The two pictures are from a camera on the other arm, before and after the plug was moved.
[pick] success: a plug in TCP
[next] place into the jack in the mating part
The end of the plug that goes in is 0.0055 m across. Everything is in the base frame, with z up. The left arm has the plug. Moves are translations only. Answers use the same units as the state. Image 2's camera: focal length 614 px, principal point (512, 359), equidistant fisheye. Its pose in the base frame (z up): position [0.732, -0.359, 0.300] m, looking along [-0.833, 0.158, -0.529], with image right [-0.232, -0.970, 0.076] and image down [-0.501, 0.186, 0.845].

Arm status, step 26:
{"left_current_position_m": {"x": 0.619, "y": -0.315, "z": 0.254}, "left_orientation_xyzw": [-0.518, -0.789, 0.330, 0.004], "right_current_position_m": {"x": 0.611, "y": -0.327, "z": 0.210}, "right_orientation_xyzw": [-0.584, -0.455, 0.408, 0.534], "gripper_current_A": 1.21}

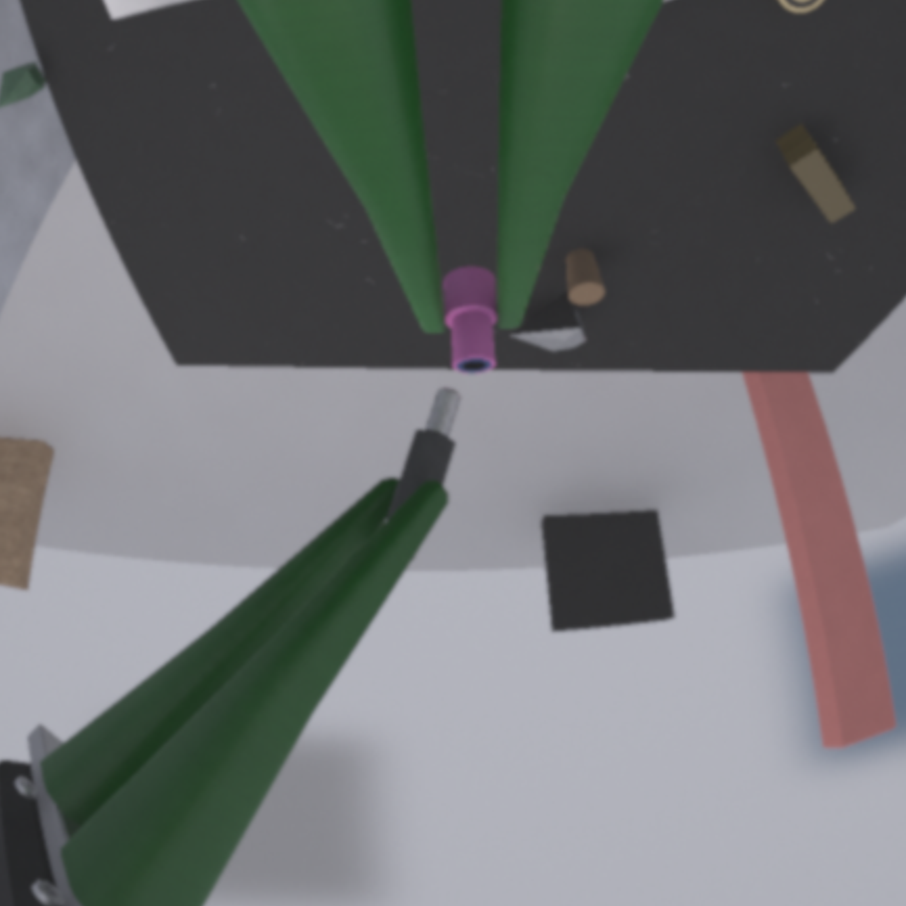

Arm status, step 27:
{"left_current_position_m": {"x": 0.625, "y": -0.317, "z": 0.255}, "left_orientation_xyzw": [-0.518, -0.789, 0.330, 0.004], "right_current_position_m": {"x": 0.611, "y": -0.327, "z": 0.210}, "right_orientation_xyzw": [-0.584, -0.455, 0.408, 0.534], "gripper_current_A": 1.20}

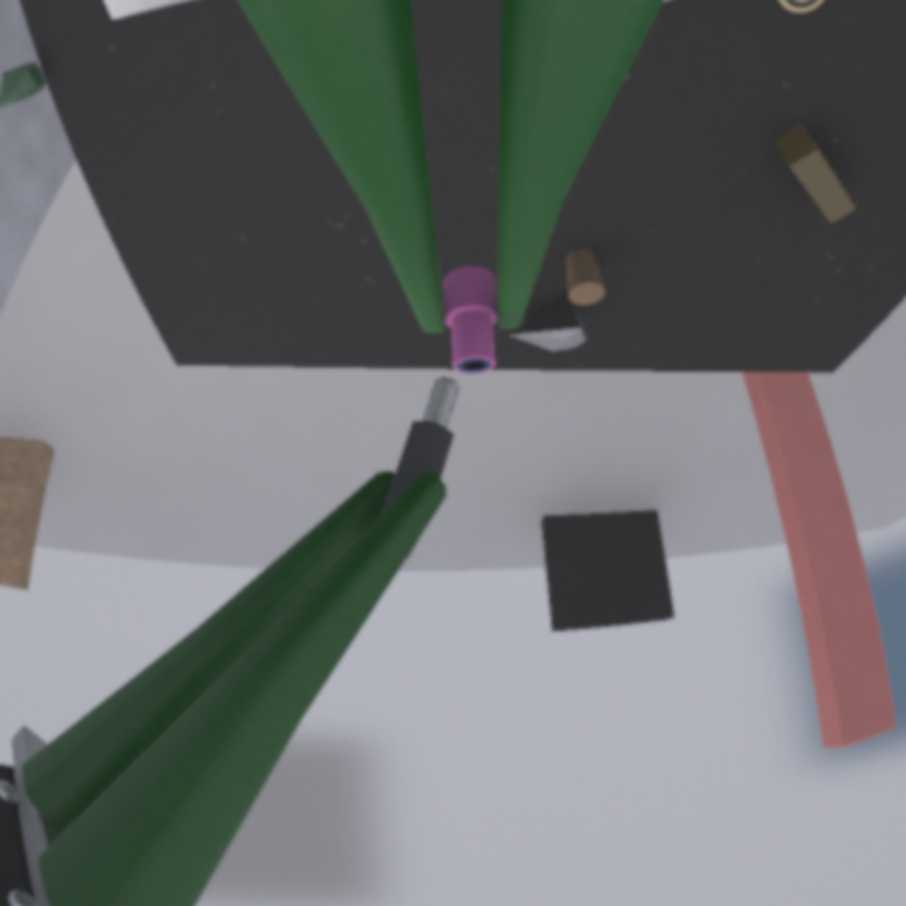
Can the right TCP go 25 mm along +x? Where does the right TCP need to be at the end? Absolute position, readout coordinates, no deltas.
{"x": 0.636, "y": -0.327, "z": 0.210}
